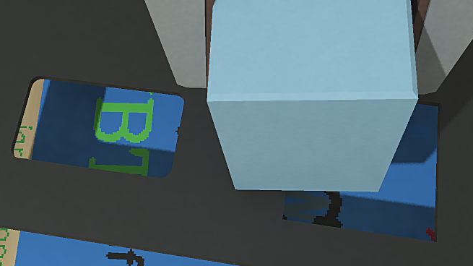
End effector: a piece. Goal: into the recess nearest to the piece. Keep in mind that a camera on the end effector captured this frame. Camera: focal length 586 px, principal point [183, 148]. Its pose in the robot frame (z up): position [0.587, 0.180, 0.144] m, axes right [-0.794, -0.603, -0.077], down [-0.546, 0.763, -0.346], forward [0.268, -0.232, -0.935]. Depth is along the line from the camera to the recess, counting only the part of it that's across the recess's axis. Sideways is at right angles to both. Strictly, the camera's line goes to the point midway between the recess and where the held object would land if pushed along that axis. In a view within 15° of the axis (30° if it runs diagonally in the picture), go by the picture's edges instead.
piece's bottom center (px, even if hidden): [304, 127]
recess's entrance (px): [363, 159]
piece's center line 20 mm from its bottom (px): [306, 84]
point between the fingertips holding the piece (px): [302, 82]
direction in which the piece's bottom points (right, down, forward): [0.18, 0.36, 0.92]
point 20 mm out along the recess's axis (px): [386, 123]
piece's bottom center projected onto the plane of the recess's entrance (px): [302, 134]
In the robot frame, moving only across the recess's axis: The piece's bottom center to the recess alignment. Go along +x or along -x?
-x
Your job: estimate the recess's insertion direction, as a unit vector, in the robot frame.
[0.00, 0.00, -1.00]
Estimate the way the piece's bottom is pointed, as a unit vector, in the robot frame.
[-0.09, -0.04, -0.99]
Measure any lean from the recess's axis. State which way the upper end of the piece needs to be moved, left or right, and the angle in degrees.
Right, 6 degrees
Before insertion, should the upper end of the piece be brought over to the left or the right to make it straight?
right
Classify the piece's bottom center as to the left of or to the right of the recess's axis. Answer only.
left
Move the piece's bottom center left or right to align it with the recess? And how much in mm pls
13.9 mm right
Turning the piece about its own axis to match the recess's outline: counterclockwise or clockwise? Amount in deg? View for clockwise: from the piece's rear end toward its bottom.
6° clockwise
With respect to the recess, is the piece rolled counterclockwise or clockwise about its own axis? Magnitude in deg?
6° counterclockwise
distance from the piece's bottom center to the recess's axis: 13.9 mm
